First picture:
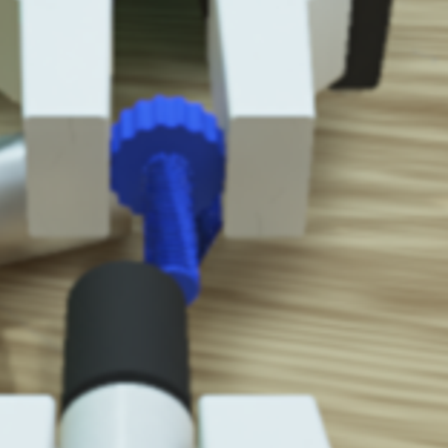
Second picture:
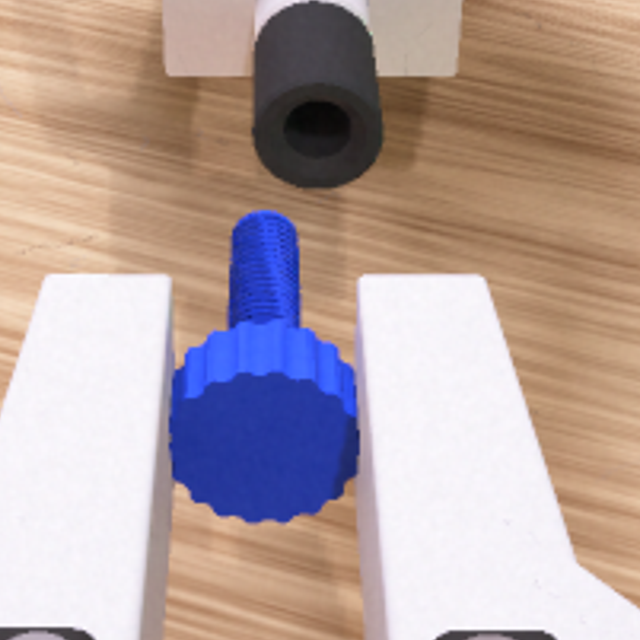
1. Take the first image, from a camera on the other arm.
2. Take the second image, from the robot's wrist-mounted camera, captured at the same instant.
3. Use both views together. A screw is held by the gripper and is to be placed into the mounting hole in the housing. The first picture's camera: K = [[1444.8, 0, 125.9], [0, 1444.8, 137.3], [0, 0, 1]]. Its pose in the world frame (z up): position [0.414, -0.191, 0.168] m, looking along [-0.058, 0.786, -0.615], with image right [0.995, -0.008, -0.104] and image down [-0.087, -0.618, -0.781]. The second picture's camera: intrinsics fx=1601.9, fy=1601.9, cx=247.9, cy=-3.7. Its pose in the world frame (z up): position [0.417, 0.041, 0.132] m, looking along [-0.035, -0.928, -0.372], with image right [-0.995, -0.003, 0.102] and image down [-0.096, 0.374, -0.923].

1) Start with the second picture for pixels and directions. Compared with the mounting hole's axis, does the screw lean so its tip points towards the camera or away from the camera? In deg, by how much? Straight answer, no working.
0°
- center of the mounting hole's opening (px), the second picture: [318, 136]
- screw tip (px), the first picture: [172, 290]
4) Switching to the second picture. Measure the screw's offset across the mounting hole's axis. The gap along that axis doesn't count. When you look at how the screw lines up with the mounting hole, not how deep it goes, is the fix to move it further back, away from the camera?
No
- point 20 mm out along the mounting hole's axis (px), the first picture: [126, 186]
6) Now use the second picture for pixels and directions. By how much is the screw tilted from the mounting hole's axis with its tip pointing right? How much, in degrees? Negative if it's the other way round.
0
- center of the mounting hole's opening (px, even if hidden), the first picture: [126, 305]
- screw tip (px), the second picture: [264, 237]
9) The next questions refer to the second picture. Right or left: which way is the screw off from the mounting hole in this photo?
It's off to the left.
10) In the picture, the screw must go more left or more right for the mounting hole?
More right
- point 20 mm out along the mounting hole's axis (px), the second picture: [325, 268]
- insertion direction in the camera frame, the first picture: [0.00, 0.56, -0.83]
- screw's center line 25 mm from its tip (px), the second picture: [264, 432]
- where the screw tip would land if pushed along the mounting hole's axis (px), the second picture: [264, 184]
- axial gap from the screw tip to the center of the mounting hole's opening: 8 mm
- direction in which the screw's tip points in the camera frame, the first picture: [0.00, 0.56, -0.83]
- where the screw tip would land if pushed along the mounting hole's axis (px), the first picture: [174, 344]
